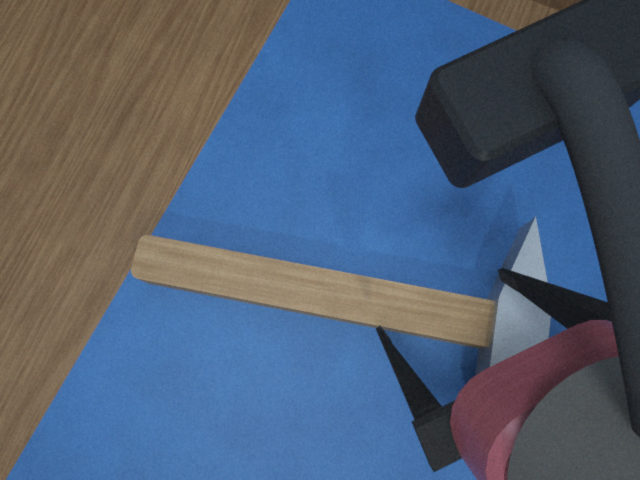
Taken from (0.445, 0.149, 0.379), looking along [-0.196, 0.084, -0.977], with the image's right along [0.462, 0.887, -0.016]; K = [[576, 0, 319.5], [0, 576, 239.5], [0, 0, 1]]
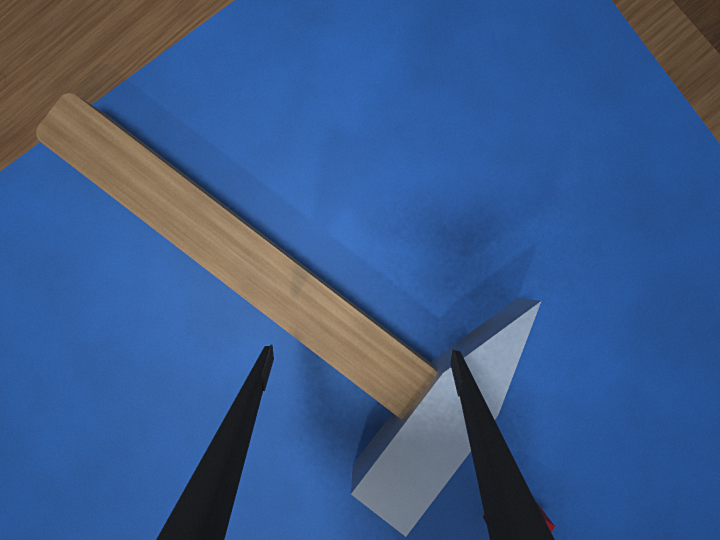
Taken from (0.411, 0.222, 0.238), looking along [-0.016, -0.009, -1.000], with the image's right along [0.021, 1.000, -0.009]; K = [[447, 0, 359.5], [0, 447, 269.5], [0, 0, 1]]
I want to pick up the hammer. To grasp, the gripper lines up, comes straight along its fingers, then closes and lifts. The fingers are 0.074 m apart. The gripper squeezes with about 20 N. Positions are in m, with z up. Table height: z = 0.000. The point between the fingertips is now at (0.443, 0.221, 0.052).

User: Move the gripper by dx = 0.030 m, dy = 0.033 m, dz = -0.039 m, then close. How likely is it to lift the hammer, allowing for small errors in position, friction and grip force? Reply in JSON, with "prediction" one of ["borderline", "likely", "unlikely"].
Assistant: {"prediction": "borderline"}

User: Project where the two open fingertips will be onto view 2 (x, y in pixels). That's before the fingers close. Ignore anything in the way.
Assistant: (355, 396) and (503, 400)

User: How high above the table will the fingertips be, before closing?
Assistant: 0.013 m

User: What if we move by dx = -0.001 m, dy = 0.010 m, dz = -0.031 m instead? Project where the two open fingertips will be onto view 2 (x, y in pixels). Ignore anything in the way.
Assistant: (305, 339) and (458, 343)

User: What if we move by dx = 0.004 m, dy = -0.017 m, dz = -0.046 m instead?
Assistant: (259, 345) and (401, 349)
